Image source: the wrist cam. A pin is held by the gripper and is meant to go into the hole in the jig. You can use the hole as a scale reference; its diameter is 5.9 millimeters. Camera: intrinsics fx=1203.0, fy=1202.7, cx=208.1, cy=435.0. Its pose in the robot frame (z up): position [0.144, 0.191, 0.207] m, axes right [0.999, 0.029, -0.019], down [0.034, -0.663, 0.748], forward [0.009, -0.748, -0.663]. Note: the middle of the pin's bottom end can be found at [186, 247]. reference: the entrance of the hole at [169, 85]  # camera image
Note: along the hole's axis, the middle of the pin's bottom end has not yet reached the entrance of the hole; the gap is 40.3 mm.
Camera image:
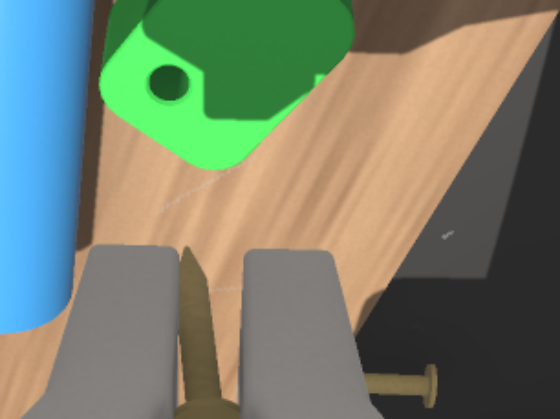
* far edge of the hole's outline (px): [168, 102]
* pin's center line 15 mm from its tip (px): [196, 338]
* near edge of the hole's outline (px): [170, 66]
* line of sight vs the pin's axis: 43°
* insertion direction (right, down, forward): [0.02, -0.75, 0.66]
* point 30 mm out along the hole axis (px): [159, 214]
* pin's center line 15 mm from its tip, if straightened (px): [182, 333]
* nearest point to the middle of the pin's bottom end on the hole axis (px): [155, 267]
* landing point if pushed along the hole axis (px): [195, 66]
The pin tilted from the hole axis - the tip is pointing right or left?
left
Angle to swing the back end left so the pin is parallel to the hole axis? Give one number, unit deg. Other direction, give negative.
6
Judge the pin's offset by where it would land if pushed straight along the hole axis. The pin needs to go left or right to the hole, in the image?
Left
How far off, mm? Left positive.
-3.6 mm
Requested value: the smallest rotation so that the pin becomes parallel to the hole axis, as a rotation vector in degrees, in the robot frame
[-3, -6, 0]
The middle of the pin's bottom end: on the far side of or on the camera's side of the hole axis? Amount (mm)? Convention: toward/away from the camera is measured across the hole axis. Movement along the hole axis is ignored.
3.4 mm to the camera's side
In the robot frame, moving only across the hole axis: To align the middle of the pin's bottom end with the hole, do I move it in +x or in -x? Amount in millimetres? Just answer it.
3.8 mm -x
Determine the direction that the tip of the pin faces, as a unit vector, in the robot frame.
[-0.11, 0.05, -0.99]
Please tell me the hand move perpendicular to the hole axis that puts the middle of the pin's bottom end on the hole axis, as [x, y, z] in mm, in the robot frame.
[-3.8, -3.3, 0.0]
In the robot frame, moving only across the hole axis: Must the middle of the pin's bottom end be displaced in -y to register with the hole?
yes
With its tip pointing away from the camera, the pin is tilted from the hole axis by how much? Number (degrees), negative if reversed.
-3
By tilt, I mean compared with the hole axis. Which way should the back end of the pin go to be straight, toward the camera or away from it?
Toward the camera, by 3°.
